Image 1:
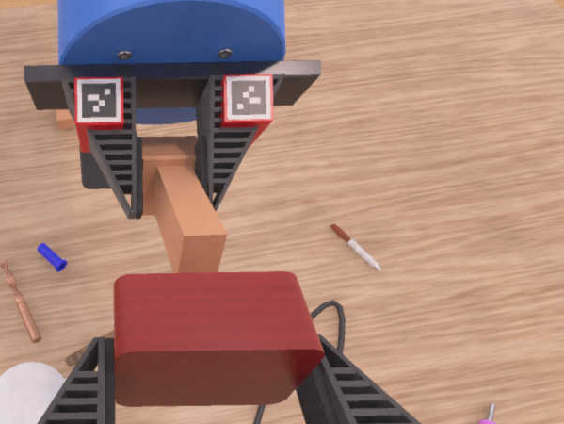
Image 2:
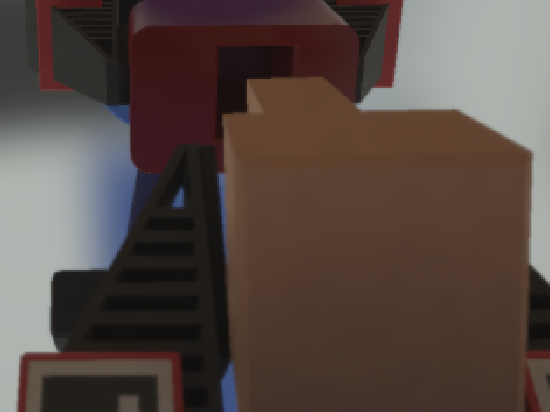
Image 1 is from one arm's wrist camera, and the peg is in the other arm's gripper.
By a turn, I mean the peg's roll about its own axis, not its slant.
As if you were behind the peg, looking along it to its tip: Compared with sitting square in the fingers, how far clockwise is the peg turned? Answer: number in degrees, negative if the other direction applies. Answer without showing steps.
-1.8
